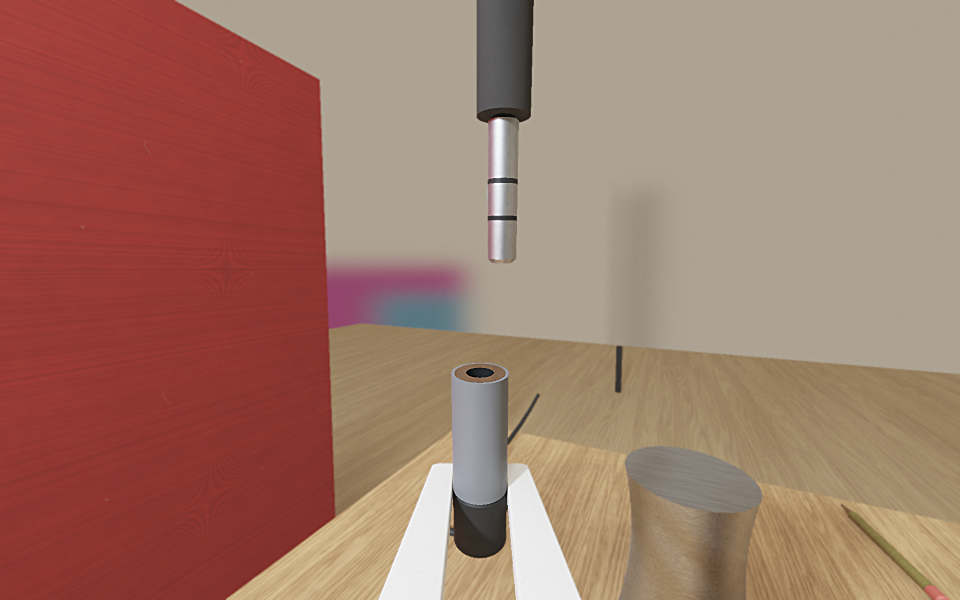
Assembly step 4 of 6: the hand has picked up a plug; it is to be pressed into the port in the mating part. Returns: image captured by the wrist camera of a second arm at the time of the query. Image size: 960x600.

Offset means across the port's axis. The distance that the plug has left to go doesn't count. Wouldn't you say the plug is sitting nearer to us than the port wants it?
Yes

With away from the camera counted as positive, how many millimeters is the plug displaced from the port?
-4.8 mm

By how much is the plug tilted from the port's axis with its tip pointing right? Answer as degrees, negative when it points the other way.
0

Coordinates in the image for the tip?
(501, 262)

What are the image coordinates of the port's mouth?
(479, 372)

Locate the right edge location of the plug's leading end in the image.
(511, 262)

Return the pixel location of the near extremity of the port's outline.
(479, 377)

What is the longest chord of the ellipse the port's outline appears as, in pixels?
28

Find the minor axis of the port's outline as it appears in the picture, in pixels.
10

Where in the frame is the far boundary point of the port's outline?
(480, 367)

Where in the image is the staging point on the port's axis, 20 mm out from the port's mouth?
(479, 292)

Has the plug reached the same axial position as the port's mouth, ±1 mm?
no

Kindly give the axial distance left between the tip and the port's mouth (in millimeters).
27.4

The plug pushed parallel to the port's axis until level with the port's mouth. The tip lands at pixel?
(500, 380)
